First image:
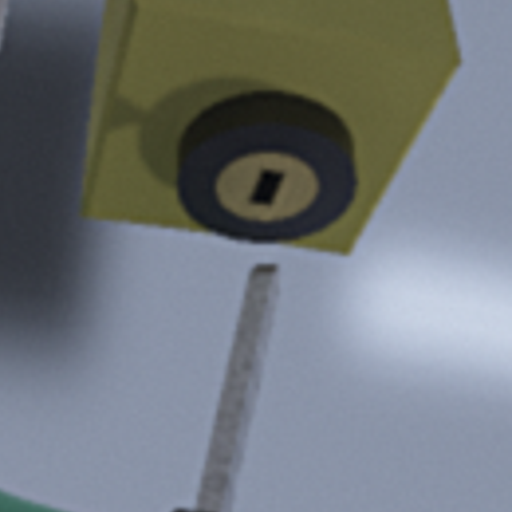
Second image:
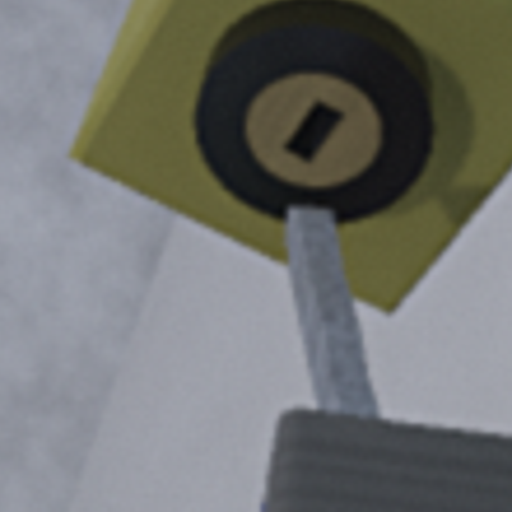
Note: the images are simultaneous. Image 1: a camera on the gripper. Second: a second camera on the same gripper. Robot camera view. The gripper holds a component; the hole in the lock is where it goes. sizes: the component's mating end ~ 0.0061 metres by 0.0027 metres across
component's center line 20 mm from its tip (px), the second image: x=344, y=390
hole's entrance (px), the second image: x=313, y=131

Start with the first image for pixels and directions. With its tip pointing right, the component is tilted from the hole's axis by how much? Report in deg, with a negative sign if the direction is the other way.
+11.8
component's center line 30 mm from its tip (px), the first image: x=216, y=502
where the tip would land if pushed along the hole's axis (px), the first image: x=266, y=188
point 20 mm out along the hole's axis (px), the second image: x=296, y=273

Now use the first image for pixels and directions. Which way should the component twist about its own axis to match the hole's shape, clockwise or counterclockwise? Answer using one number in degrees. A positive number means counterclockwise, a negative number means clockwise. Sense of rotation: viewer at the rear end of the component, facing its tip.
-21.1
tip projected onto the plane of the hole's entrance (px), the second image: x=314, y=130
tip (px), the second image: x=304, y=216
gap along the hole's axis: 1.28 cm
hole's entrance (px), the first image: x=266, y=187
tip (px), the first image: x=268, y=268
